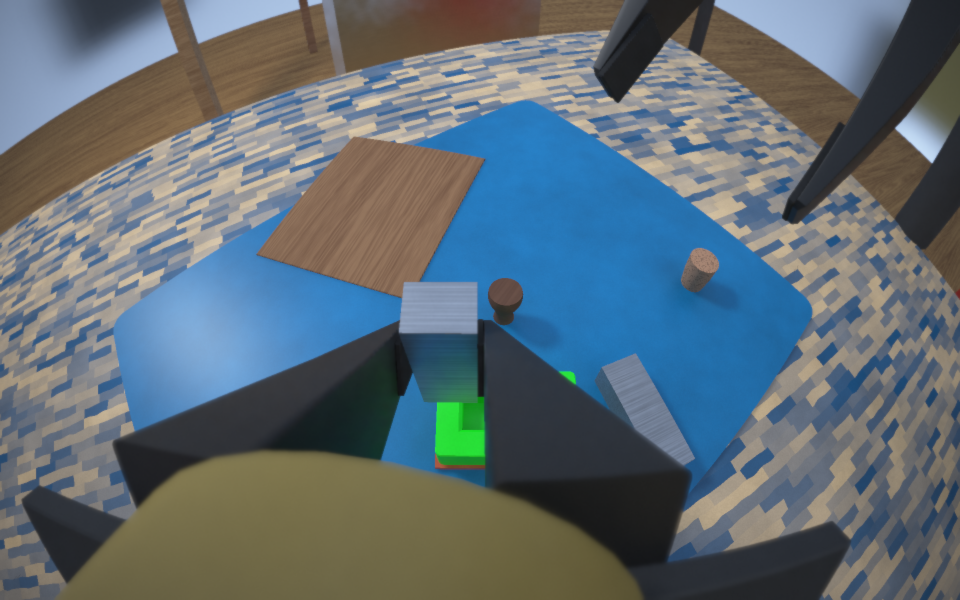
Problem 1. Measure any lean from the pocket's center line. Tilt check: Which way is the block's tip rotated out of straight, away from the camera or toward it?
The tip is rotated 5° away from the camera.

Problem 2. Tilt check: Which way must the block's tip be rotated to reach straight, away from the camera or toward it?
The tip must be rotated 5° toward the camera.

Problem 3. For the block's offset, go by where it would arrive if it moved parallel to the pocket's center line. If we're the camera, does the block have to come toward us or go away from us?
toward us

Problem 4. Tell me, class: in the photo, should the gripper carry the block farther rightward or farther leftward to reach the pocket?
It should carry it farther rightward.
